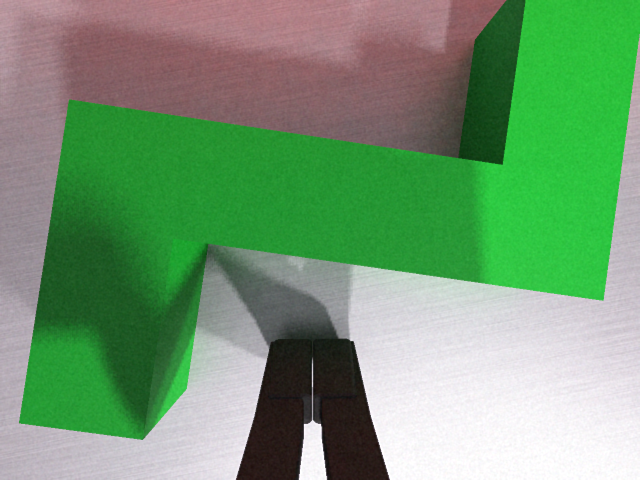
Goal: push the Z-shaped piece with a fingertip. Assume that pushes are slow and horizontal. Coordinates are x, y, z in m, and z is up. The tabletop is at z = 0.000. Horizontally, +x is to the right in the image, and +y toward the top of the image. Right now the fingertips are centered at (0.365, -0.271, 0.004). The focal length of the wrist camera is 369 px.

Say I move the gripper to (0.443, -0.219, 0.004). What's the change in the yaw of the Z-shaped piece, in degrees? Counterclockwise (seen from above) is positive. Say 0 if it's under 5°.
20

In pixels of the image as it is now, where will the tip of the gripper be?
(569, 179)

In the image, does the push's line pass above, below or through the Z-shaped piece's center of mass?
Below it
